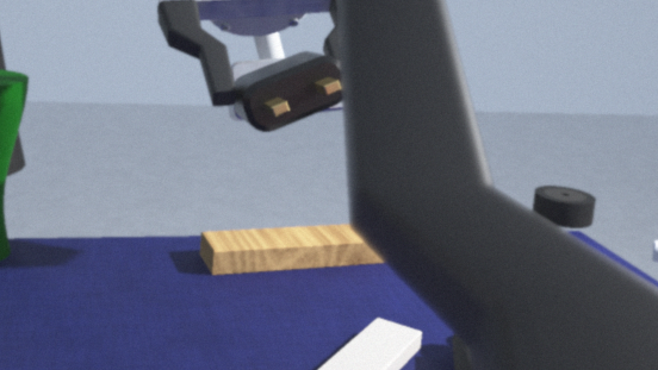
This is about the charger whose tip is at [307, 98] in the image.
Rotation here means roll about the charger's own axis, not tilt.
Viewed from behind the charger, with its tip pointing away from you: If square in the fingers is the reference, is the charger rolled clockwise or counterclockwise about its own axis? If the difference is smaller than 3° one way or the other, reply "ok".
Clockwise
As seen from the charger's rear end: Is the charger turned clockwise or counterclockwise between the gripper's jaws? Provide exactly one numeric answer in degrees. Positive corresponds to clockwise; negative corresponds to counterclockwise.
17.1
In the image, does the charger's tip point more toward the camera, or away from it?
Toward
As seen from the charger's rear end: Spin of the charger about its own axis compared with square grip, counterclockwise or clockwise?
Clockwise
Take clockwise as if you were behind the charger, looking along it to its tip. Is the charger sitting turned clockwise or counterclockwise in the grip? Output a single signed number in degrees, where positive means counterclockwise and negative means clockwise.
-17.1
